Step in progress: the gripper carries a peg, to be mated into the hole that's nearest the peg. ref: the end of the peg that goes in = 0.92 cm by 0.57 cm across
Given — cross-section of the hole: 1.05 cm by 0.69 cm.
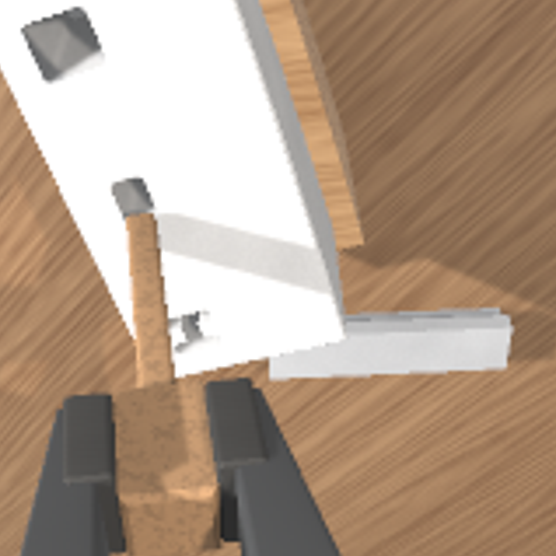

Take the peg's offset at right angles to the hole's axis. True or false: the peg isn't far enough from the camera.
False
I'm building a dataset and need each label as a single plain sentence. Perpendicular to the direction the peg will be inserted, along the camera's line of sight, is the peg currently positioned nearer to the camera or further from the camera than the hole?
It is positioned further from the camera.
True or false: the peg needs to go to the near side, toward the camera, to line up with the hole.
True
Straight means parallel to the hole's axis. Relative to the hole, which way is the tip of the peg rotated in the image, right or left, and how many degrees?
Left, 7 degrees
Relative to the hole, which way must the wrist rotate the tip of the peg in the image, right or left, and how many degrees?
Right, 7 degrees
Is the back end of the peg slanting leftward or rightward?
It slants rightward.
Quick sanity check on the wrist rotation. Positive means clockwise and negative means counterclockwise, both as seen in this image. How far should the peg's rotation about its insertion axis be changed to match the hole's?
-15°
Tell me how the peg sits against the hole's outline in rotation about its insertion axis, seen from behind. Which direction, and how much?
Clockwise, 15 degrees
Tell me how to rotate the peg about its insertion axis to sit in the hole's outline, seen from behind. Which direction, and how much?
Counterclockwise, 15 degrees
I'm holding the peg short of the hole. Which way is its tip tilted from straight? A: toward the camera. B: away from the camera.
B
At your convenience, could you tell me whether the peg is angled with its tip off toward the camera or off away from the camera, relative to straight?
Away
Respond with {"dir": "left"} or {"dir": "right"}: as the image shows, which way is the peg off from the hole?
{"dir": "right"}
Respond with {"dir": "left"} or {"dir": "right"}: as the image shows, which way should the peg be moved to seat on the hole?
{"dir": "left"}
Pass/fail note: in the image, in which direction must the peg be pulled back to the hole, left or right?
Left
